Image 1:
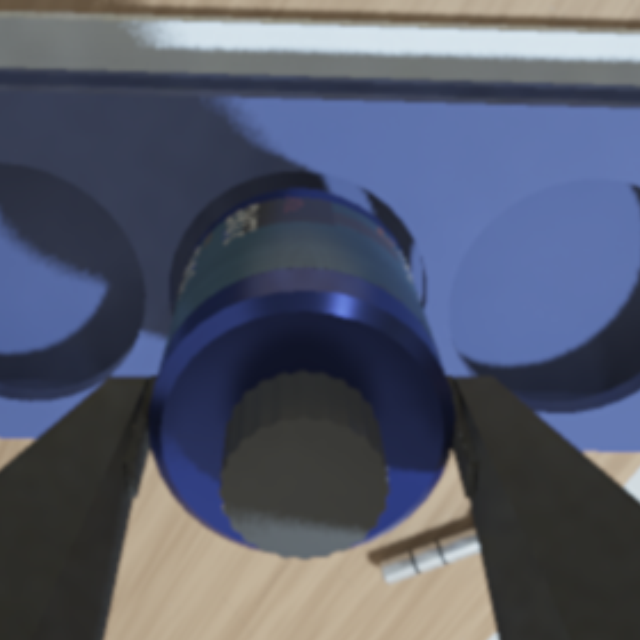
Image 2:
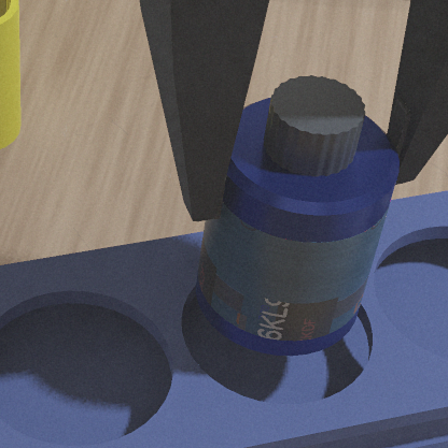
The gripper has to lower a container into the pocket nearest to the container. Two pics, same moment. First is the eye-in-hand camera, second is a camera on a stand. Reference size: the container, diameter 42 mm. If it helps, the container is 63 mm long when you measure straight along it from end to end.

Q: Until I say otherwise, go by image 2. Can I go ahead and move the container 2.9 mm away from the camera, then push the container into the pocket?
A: Not yet. That move goes the wrong way. Swing the container's tail end 2 degrees towards the camera, pivoting on its leading end. Move the container 2.9 mm towards the camera. Then slide it straight in.
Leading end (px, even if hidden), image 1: (297, 296)
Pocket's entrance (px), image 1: (297, 297)
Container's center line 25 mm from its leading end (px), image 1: (299, 355)
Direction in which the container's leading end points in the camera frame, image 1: [-0.02, -0.44, 0.90]
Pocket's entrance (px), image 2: (276, 327)
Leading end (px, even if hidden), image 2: (275, 299)
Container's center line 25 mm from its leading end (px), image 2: (291, 229)
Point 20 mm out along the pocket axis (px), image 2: (288, 276)
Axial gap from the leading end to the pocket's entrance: 7.4 mm
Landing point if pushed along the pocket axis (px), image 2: (271, 317)
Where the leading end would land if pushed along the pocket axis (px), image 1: (297, 281)
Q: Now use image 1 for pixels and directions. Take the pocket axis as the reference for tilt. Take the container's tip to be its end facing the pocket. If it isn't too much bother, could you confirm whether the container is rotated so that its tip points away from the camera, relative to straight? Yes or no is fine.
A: Yes
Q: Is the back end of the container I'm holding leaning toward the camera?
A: Yes.
